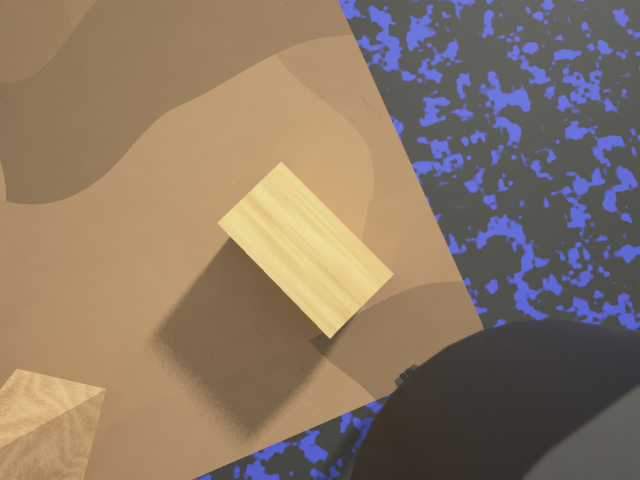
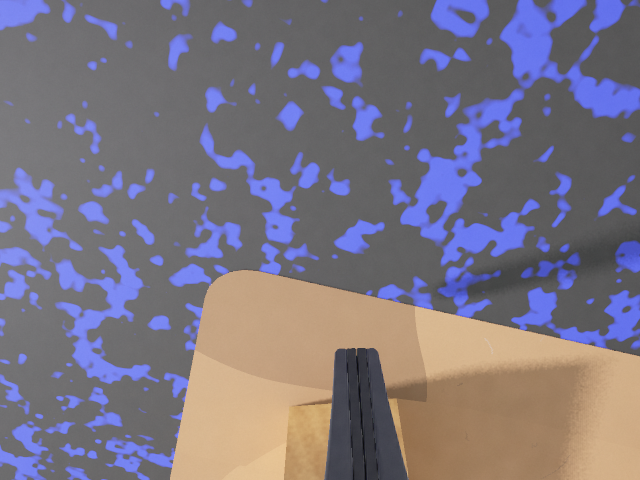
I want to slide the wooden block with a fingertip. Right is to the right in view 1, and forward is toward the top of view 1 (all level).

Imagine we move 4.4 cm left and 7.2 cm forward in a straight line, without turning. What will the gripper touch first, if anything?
The wooden block
